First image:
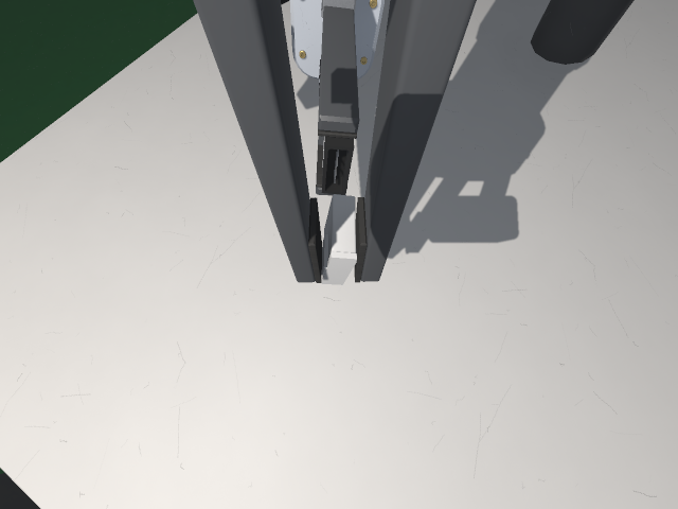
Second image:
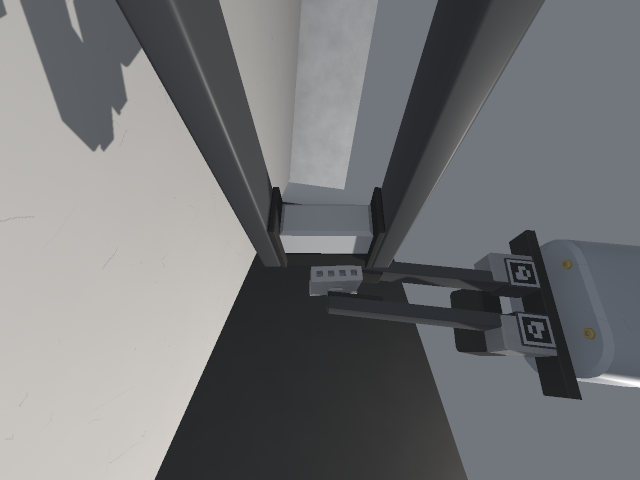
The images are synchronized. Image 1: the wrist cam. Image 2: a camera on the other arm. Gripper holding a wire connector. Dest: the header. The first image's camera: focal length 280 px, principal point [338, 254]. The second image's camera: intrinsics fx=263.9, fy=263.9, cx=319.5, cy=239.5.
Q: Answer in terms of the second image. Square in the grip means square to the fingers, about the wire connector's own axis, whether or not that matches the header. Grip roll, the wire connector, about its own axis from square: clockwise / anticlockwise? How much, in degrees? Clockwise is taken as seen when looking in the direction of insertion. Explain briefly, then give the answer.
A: Across its leading end, its midline runs from [311, 274] to [362, 272]
Square in the fingers, that would run from [311, 270] to [362, 276]
So it's rolled about 10° clockwise
=> 10° clockwise
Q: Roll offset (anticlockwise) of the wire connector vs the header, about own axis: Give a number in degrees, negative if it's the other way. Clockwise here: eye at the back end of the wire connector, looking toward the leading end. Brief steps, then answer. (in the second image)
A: Across its leading end, its midline runs from [311, 274] to [362, 272]
Matched to the header, that would run from [311, 272] to [362, 273]
So it's rolled about 4° clockwise
=> -4
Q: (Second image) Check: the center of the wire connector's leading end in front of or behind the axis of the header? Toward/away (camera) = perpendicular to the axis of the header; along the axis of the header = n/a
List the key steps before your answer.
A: The second image: leading end at [336, 273], header at [326, 251]
The first image: leading end at [338, 214], header at [336, 172]
Let g be the gap along the axis, d the offset away from the second image's camera, and s the offset to the right in the second image
s ≈ 5.7 mm
In the second image it looks 11.0 mm out along the axis: 0.41 g - 0.91 d + 0.05 s = 11.0
In the first image it looks 16.2 mm out along the axis: 0.73 g + 0.02 d - 0.68 s = 16.2
Solving: g = 27.5 mm, d = 0.6 mm
=> Behind
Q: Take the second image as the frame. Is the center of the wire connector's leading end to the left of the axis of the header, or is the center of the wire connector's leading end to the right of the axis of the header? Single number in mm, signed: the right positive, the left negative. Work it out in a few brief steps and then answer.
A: Leading end at [336, 273], header at [326, 251]
Gap along the axis ≈ 27.5 mm
Pushed straight in, it lands at [339, 251]
Its miss has a component of 13.2 px to the right
Scale that way ≈ 2.33 px/mm
Offset = 13.2 / 2.33 = 5.7 mm
=> +5.7
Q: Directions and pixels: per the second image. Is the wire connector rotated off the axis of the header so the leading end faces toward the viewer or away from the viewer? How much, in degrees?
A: 0°
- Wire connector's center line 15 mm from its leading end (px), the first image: [337, 247]
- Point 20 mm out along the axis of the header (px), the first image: [336, 207]
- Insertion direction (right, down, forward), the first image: [0.00, -0.89, 0.45]
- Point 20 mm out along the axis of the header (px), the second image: [325, 268]
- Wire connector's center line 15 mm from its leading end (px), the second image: [334, 282]
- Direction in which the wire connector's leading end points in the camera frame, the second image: [0.04, -0.45, -0.89]
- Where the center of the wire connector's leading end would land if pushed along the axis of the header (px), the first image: [338, 163]
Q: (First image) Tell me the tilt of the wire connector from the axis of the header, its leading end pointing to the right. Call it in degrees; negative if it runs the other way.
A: 0
